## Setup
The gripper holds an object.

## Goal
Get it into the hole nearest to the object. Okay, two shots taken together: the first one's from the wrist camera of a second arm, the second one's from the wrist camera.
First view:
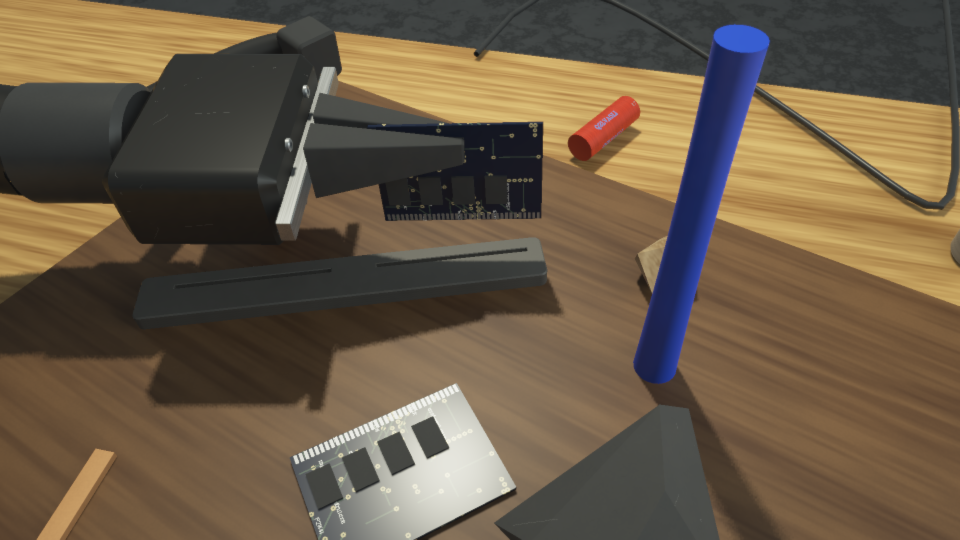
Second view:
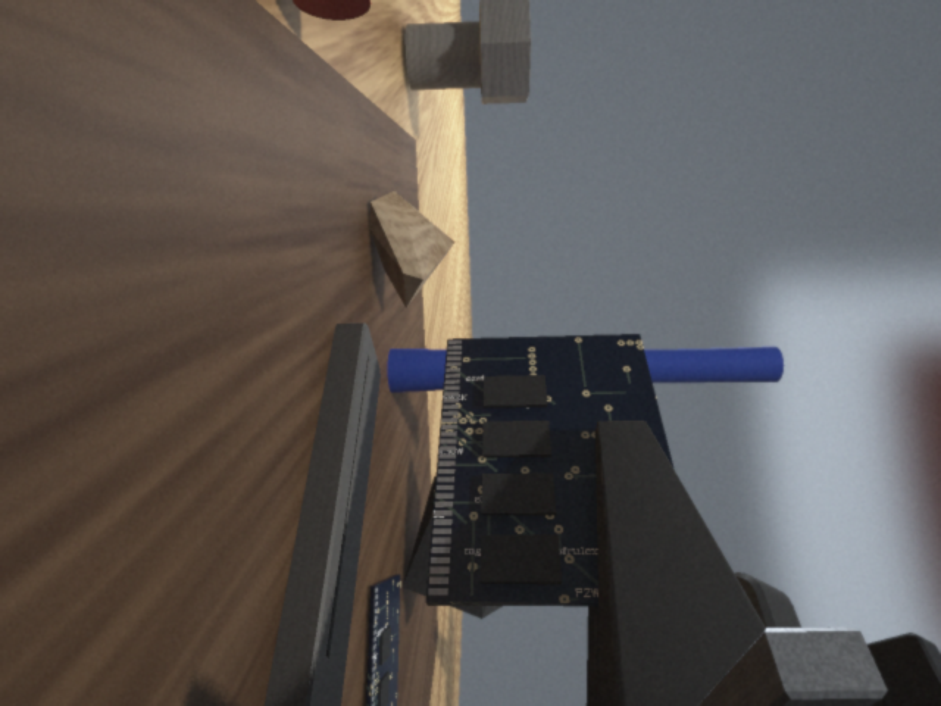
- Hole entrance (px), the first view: (452, 257)
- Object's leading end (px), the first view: (463, 218)
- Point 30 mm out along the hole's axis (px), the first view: (447, 209)
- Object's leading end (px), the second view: (438, 448)
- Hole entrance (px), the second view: (351, 483)
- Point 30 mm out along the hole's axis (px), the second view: (485, 482)
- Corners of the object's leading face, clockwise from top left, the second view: (446, 342), (447, 346), (427, 598), (426, 594)
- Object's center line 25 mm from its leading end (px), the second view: (550, 446)
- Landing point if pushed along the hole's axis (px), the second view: (351, 449)
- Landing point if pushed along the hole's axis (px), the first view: (465, 249)
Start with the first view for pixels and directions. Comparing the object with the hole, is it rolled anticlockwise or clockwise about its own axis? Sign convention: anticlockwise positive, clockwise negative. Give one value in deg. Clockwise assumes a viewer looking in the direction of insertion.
-8
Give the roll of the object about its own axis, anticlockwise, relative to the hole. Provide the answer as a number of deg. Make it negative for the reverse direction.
-8
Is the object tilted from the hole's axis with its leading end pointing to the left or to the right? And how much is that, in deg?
Right, 1 degree
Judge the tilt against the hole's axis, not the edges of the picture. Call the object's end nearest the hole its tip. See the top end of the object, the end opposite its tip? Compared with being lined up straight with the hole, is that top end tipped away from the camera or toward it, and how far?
Away from the camera, 2 degrees.
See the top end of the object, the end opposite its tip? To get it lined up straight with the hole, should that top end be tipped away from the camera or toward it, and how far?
Toward the camera, 2 degrees.
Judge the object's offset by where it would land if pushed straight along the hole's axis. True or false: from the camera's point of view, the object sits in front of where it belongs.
False
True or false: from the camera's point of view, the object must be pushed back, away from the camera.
False
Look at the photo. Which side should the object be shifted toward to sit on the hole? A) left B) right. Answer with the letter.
A
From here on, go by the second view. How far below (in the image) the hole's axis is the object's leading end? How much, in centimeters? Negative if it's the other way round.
-0.76
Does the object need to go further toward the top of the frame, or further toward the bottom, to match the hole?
Further toward the bottom
